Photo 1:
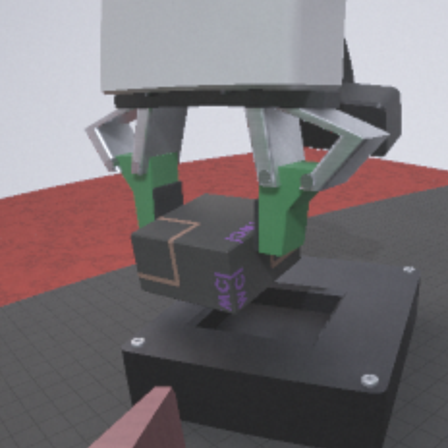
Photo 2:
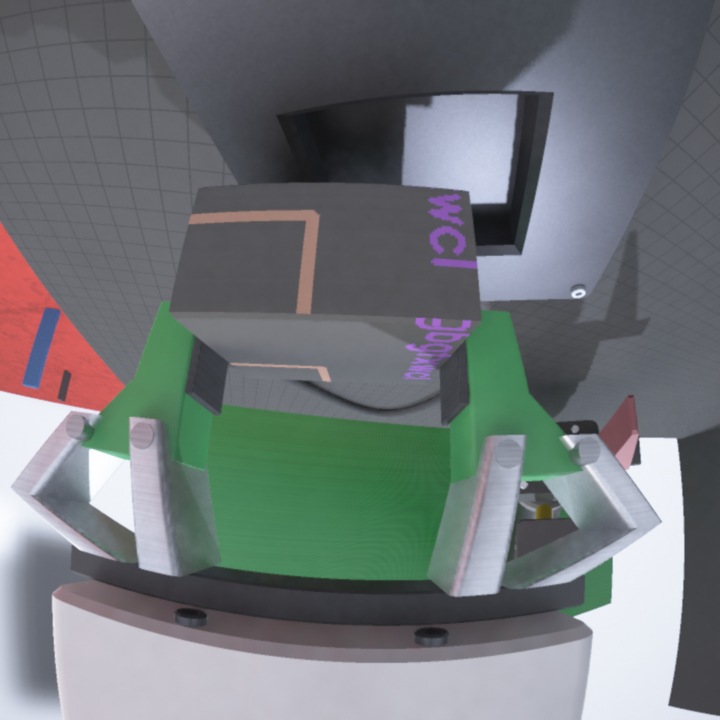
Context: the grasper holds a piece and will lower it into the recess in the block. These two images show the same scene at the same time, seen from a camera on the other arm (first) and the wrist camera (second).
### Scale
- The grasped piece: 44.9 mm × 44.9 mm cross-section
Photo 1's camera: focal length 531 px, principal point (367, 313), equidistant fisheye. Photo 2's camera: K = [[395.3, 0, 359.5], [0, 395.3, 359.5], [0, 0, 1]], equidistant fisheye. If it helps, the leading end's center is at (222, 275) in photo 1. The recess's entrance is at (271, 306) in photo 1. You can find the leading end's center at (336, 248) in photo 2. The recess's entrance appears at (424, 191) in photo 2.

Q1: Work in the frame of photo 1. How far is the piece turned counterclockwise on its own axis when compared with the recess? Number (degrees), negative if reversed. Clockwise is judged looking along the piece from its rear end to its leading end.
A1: -12
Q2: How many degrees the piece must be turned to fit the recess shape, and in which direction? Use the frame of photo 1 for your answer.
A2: 12° counterclockwise
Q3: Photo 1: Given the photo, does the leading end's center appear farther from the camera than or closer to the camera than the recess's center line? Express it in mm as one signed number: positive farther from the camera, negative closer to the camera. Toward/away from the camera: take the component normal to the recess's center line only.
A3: 5
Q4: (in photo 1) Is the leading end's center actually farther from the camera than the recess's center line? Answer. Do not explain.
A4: yes
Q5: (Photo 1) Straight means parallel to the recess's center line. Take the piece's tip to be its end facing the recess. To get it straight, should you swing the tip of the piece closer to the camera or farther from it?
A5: closer
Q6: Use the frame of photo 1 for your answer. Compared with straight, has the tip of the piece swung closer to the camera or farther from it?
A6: farther
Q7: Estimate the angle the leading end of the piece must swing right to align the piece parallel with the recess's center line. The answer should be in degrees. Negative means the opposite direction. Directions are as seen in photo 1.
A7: -4
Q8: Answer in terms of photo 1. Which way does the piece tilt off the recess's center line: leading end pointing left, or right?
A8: right
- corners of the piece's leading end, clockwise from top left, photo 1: (144, 291), (212, 245), (298, 260), (236, 314)
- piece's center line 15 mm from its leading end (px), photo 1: (217, 239)
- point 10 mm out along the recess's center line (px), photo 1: (271, 282)
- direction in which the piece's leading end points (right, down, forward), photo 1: [0.00, 0.85, 0.53]
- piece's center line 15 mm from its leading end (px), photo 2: (332, 315)
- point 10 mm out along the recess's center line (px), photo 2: (427, 225)
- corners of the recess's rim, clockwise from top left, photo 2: (289, 121), (542, 100), (515, 250), (344, 260)
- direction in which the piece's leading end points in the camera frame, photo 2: [0.04, -0.97, 0.24]
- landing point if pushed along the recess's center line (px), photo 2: (340, 208)
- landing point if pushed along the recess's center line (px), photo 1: (223, 303)
